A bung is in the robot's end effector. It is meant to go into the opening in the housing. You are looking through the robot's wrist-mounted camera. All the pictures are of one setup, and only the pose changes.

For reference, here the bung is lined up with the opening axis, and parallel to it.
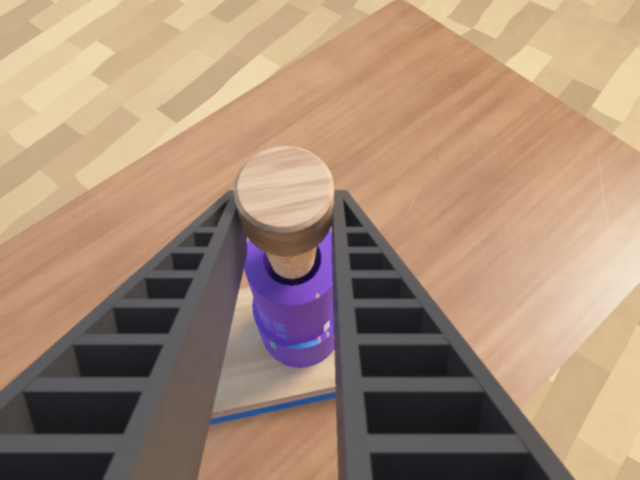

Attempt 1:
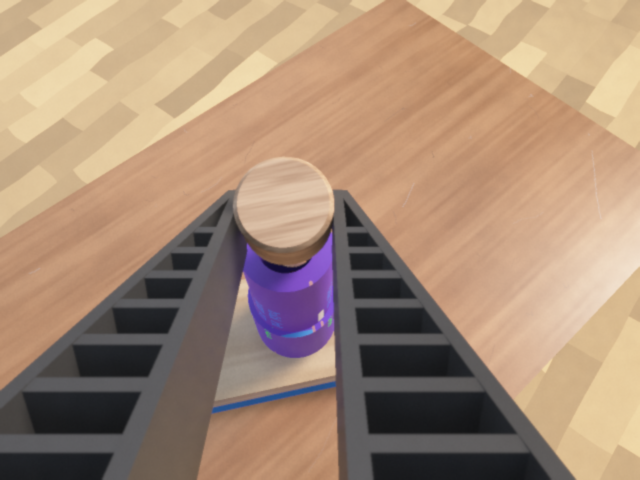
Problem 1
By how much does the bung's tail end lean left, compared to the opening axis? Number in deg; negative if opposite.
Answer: 1.3
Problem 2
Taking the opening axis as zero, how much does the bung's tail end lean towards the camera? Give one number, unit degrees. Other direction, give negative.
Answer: 11.0
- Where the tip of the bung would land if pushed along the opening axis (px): [292, 247]

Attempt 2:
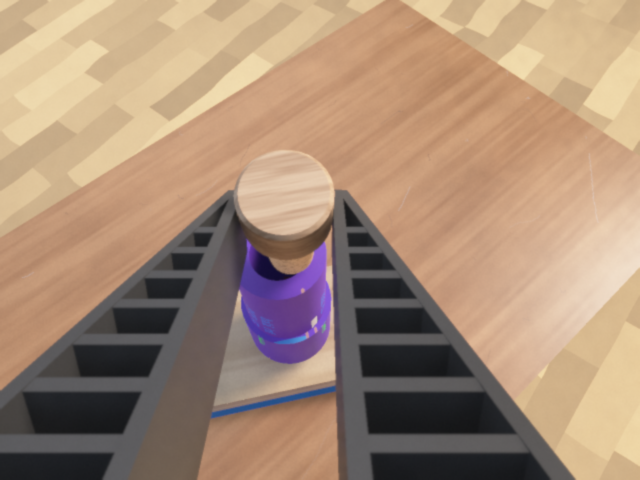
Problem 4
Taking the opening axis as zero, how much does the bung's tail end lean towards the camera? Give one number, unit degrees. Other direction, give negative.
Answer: 4.4
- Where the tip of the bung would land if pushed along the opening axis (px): [291, 254]

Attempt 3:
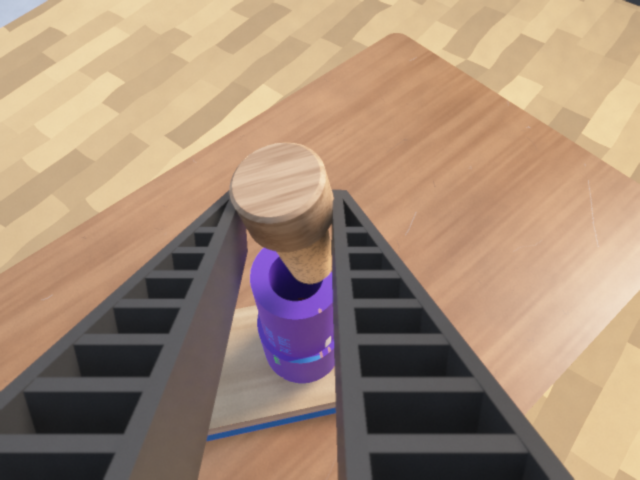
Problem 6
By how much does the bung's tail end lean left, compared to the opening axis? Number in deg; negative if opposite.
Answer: 10.4
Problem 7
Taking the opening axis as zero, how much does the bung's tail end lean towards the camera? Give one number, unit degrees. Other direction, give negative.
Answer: -3.9
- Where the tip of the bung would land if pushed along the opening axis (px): [312, 280]

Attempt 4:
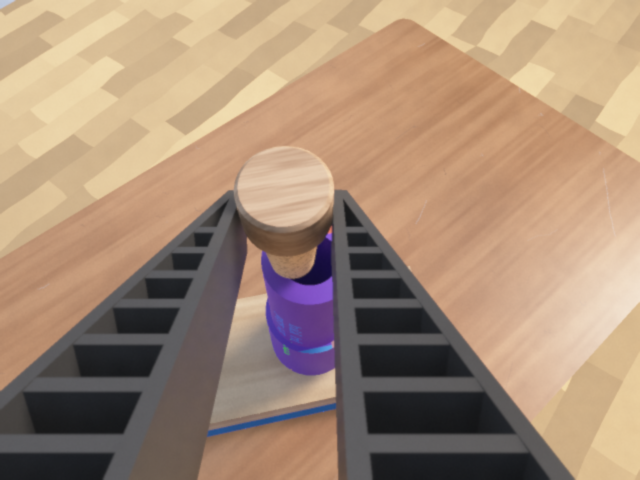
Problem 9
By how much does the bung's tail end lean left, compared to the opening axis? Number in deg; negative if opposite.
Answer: 0.6
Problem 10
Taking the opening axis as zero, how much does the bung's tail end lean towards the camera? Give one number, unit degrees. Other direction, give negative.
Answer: 2.5
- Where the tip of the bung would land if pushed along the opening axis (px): [292, 258]

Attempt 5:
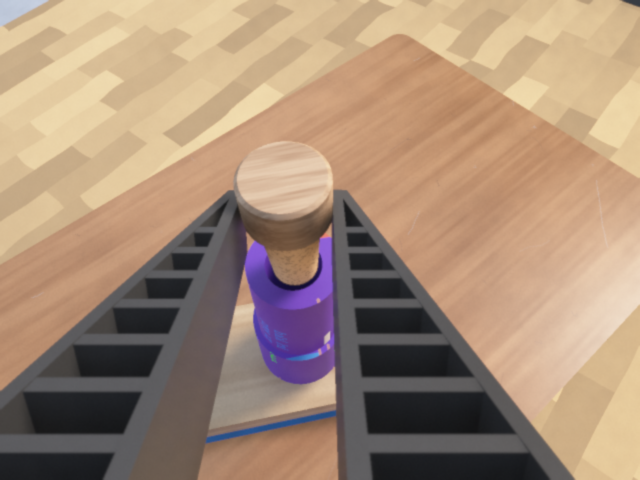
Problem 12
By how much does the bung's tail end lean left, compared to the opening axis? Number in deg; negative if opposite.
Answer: 1.5
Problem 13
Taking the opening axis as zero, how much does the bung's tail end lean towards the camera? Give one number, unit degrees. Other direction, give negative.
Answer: -2.6
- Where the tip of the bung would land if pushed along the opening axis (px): [295, 269]

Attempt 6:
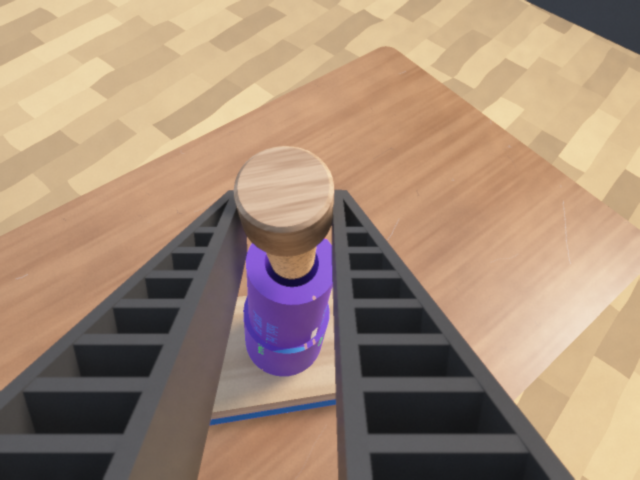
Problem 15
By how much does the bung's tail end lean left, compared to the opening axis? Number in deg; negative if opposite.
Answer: 5.0
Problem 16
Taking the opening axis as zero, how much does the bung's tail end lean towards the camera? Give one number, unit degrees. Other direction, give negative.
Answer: 4.4
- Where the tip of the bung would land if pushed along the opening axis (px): [290, 275]

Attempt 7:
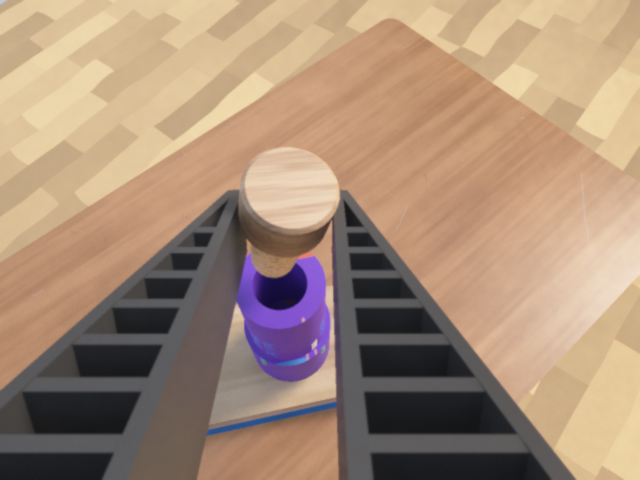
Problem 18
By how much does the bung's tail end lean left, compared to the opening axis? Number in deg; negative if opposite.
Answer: -9.8
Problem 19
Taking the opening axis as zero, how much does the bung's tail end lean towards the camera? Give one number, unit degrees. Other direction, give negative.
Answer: 2.6
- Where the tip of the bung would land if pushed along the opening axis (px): [276, 273]
